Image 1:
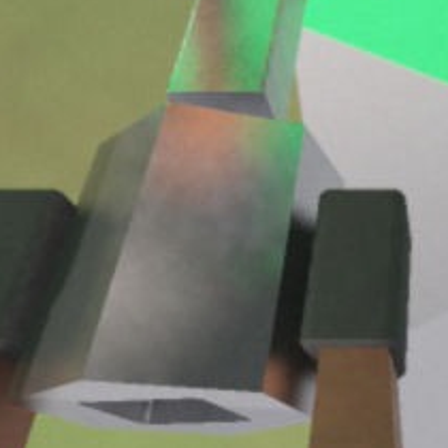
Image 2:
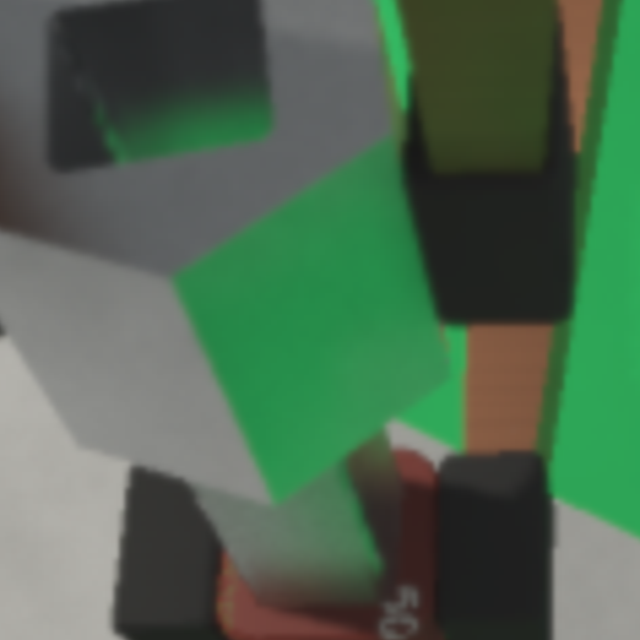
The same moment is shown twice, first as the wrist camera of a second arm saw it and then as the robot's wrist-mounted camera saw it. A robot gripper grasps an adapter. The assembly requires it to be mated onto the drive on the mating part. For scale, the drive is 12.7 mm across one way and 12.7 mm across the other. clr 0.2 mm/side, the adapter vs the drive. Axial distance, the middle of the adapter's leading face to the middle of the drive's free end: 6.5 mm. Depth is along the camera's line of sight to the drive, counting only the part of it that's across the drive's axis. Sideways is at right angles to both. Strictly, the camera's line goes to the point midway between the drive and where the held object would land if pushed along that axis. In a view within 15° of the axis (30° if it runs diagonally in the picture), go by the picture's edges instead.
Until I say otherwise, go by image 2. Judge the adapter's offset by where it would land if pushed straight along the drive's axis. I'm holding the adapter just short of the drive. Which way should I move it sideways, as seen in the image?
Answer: Left.

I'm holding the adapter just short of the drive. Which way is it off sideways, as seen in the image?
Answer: Right.

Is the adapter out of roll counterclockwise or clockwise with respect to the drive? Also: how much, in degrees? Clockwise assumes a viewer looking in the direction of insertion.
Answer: Counterclockwise, 10°

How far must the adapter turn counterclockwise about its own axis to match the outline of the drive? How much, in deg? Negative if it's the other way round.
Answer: -10

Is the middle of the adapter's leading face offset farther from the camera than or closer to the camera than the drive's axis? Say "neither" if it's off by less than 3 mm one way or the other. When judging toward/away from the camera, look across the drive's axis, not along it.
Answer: neither

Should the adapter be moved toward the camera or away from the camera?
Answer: away from the camera
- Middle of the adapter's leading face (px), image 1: [227, 161]
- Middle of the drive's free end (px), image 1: [227, 117]
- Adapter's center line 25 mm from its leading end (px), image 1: [176, 380]
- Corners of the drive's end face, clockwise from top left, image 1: [164, 91], [264, 91], [283, 140], [193, 140]
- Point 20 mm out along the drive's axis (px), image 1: [189, 268]
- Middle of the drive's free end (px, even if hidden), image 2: [258, 371]
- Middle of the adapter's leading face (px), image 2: [259, 325]
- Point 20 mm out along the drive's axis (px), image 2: [192, 216]
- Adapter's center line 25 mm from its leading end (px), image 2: [170, 103]
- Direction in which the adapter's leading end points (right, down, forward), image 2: [0.02, 0.55, 0.84]
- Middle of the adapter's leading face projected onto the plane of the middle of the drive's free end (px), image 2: [278, 371]
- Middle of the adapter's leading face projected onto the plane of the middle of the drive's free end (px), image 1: [238, 117]
